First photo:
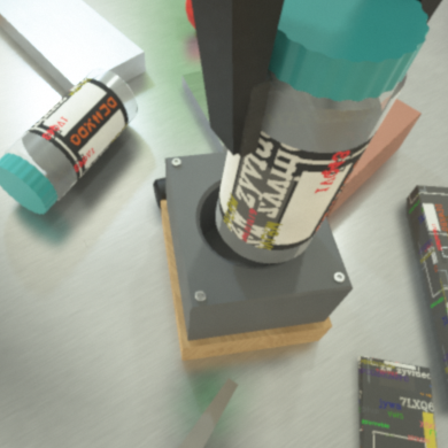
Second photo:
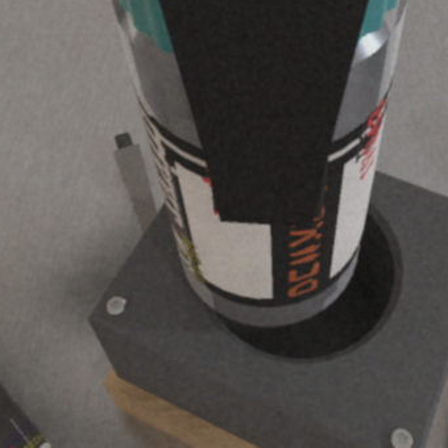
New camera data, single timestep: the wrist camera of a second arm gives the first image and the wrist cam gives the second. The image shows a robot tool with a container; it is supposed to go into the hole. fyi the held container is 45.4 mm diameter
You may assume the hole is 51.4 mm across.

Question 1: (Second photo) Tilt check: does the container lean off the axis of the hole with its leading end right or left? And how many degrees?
0.7 degrees right
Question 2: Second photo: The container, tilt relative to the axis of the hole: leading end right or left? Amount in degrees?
0.7 degrees right
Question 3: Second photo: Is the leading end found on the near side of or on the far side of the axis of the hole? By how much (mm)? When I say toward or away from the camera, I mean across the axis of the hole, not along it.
0.4 mm to the far side
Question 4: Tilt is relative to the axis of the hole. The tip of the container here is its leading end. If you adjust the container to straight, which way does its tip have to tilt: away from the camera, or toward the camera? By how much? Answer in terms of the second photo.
Toward the camera, 1.9 degrees
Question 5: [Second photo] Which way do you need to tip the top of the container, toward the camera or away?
away
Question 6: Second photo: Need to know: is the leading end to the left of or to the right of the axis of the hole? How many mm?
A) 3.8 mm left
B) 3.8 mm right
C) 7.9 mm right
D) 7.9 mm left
D
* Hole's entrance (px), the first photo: (252, 218)
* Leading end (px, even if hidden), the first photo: (263, 221)
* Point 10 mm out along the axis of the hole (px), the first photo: (255, 206)
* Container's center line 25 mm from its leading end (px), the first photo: (276, 189)
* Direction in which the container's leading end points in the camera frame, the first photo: [-0.05, 0.52, 0.85]
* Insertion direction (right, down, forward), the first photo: [-0.01, 0.51, 0.86]
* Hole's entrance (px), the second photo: (298, 261)
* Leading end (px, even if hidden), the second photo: (269, 244)
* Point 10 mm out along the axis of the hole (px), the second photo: (300, 242)
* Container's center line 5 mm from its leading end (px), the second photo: (268, 235)
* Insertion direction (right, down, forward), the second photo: [0.00, 0.61, 0.79]
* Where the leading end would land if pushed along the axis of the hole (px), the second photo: (269, 258)
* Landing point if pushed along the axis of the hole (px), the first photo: (260, 230)
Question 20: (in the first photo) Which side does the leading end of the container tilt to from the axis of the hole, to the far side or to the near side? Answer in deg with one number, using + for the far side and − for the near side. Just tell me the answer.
-1.0
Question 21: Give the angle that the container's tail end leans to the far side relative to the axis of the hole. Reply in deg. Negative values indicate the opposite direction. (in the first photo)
1.0
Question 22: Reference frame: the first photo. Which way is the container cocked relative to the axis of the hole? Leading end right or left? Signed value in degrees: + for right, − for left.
-1.8
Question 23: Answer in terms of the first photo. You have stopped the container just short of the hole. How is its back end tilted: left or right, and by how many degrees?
Right, 1.8°
